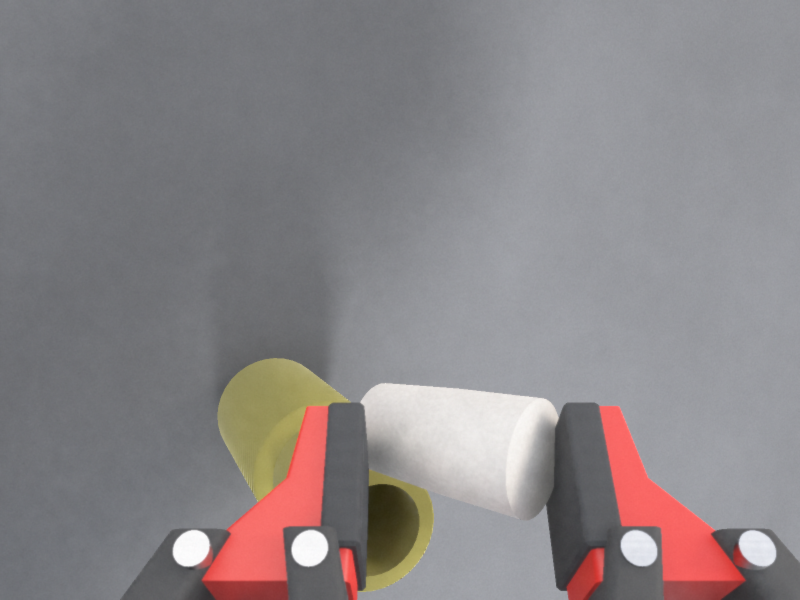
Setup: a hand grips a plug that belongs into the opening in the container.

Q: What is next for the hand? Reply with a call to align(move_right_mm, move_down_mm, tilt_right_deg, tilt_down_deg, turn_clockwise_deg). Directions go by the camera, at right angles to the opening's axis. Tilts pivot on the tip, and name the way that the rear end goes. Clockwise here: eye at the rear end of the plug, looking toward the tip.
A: align(1.1, 21.5, -30, 1, 0)
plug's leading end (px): [380, 426]
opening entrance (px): [375, 530]
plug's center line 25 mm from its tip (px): [508, 453]
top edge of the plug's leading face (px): [379, 384]
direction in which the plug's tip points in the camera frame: [-0.80, -0.06, 0.60]
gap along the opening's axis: 5.2 mm
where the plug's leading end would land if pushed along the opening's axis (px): [369, 418]
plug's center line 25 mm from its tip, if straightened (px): [445, 476]
